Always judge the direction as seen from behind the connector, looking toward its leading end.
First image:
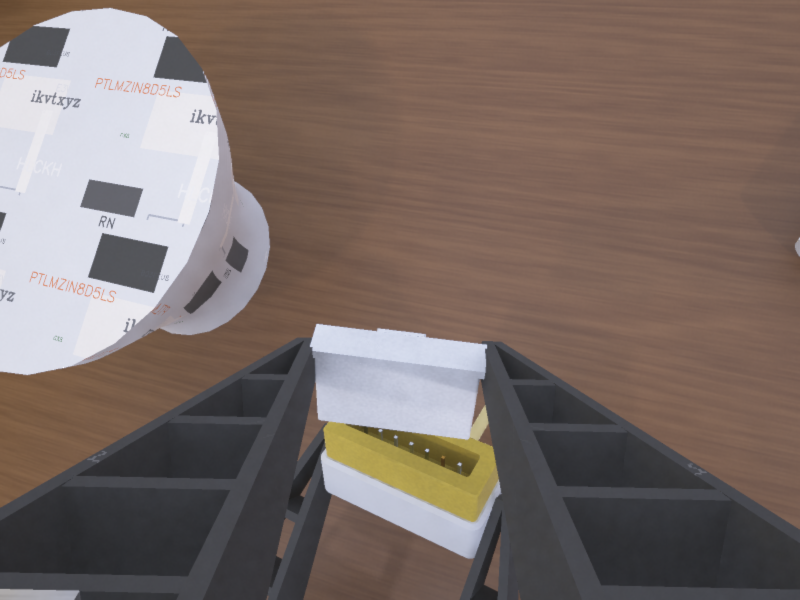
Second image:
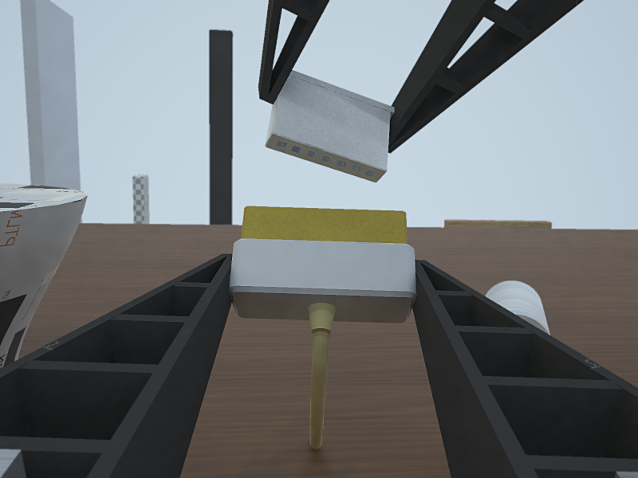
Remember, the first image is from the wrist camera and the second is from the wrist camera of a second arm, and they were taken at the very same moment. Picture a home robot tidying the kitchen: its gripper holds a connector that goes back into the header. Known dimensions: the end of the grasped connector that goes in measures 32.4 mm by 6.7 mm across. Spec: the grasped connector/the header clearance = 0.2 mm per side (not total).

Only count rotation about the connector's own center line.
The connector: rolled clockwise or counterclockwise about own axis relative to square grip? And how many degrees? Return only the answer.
clockwise, 7 degrees

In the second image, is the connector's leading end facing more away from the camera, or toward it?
toward
